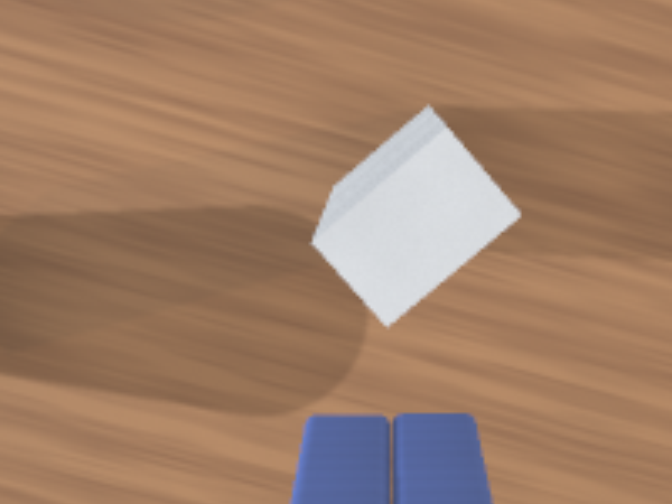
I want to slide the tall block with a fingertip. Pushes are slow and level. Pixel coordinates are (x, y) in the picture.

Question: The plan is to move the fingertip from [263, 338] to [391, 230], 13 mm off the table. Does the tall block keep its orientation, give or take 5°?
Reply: No.
